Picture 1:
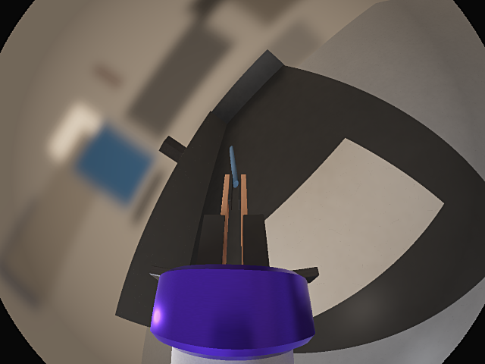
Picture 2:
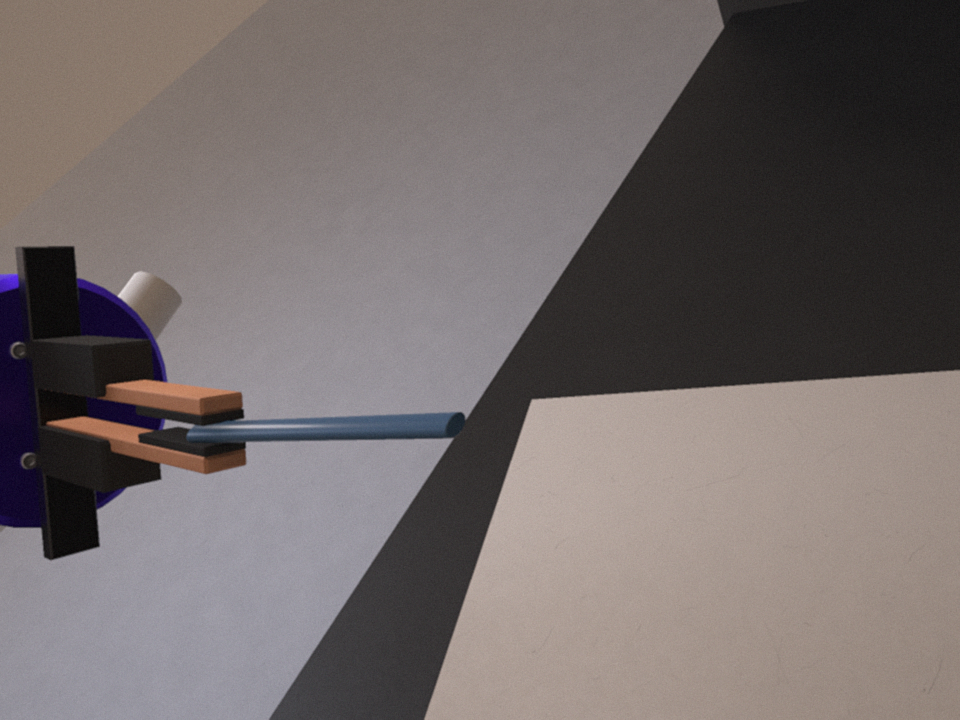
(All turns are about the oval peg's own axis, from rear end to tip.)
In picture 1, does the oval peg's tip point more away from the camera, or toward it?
away
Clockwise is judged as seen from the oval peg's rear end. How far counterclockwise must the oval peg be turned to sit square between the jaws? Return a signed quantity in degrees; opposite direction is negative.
20
